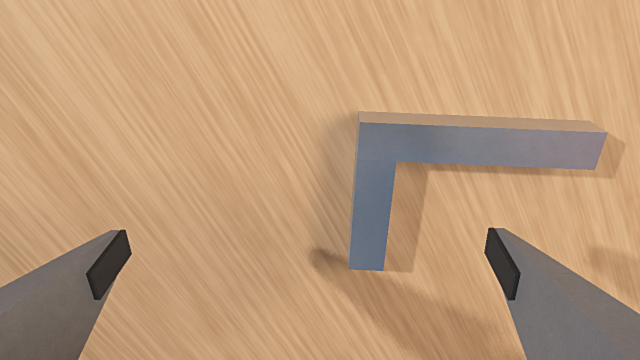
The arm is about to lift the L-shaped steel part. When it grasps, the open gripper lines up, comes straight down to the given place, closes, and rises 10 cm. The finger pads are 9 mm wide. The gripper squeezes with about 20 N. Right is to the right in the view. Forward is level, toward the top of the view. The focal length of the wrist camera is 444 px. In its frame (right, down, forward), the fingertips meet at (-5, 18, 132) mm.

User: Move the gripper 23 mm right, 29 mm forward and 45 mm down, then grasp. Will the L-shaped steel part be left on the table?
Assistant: Yes.

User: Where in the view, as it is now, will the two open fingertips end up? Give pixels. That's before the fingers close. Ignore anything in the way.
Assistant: (227, 105) and (525, 100)

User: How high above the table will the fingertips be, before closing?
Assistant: 4 mm
